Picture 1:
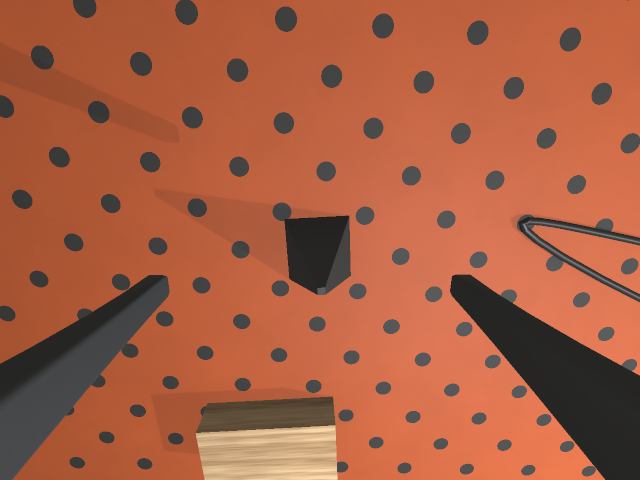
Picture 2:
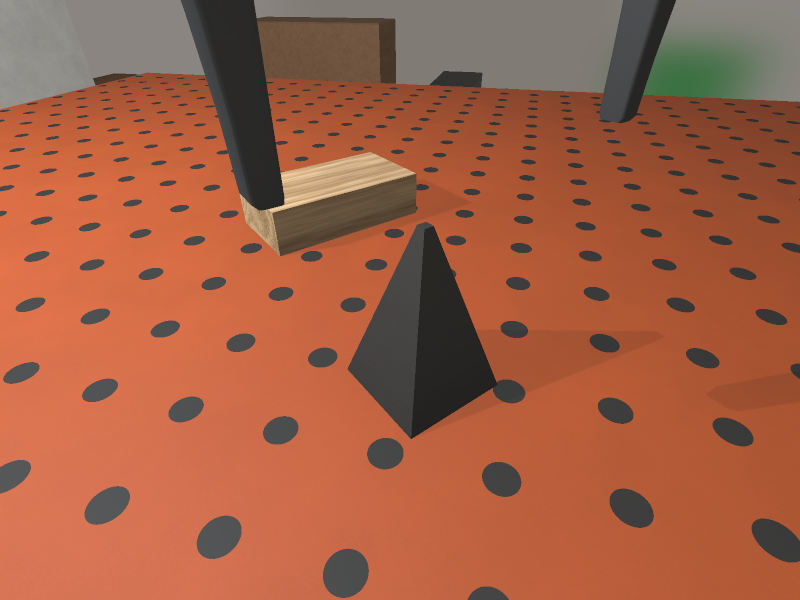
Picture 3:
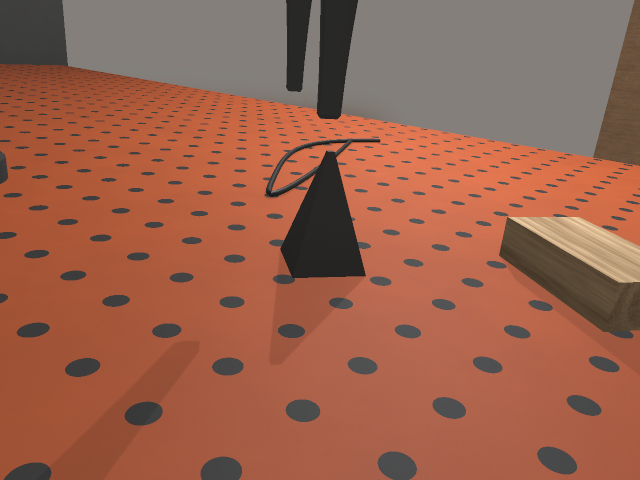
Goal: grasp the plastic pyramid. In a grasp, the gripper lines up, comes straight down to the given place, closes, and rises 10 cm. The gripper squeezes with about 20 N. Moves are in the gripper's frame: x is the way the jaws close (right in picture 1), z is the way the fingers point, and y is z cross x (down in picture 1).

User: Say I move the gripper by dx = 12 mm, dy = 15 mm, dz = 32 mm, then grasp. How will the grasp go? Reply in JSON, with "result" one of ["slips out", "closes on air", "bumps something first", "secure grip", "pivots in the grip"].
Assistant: {"result": "secure grip"}

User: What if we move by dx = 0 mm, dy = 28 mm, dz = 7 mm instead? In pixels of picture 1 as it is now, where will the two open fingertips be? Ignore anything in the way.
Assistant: (184, 337) and (435, 335)

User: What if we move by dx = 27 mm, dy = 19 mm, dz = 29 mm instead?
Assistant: (256, 295) and (475, 294)

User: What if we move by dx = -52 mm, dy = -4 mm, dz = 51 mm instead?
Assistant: (108, 237) and (314, 237)

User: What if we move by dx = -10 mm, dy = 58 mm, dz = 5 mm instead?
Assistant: (166, 402) and (407, 399)

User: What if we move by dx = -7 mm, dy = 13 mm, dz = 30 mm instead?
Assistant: (184, 284) and (407, 283)

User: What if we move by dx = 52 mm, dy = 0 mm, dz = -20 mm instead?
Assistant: (305, 311) and (633, 310)

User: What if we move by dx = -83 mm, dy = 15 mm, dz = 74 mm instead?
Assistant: (84, 257) and (262, 257)

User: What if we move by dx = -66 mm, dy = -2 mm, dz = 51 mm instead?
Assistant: (82, 241) and (288, 241)
